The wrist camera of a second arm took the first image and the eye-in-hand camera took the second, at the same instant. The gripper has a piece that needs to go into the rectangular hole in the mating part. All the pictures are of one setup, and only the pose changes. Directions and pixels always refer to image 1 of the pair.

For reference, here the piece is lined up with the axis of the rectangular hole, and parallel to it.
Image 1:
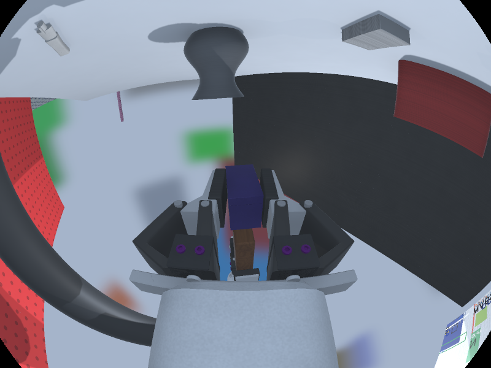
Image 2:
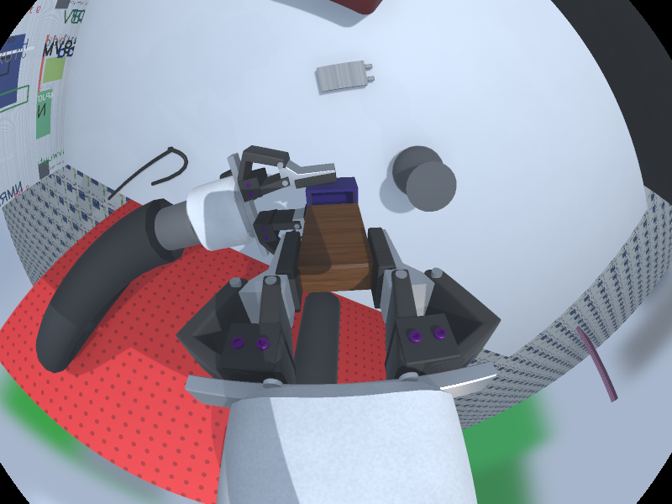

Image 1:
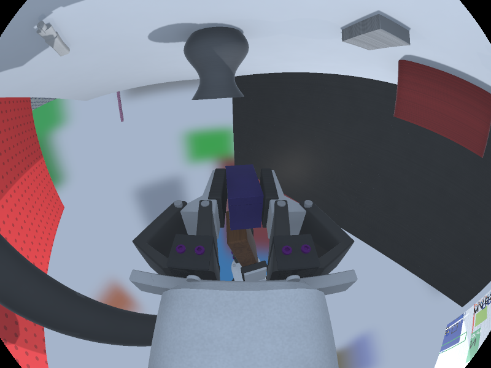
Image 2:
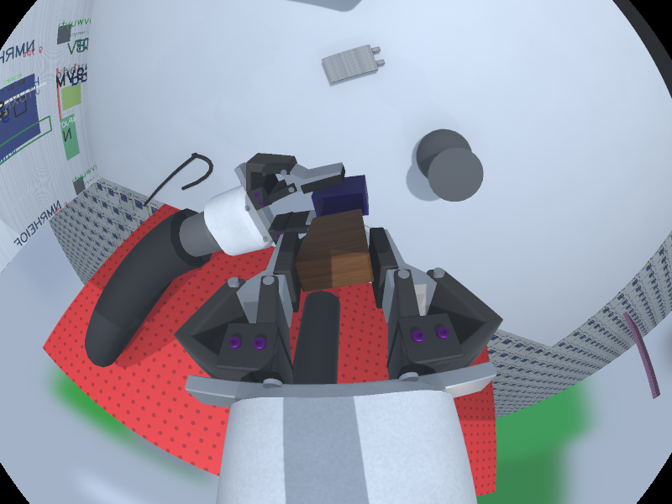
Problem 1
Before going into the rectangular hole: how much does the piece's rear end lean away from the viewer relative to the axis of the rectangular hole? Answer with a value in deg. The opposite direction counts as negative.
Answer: +7

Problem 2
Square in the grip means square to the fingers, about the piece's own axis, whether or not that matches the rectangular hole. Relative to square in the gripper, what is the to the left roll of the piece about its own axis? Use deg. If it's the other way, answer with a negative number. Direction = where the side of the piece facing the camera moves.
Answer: +10
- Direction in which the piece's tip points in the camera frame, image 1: [-0.21, -0.71, -0.67]

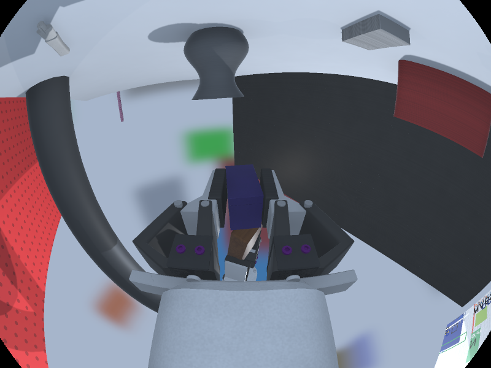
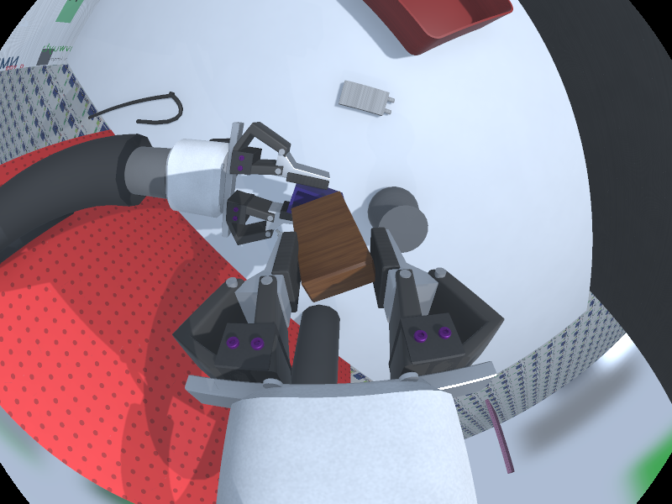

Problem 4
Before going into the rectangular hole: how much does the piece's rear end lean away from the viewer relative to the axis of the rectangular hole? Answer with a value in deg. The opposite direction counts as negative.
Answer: +11

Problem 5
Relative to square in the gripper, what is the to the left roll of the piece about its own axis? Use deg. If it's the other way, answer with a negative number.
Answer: +13
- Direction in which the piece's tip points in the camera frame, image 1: [0.14, -0.67, -0.73]
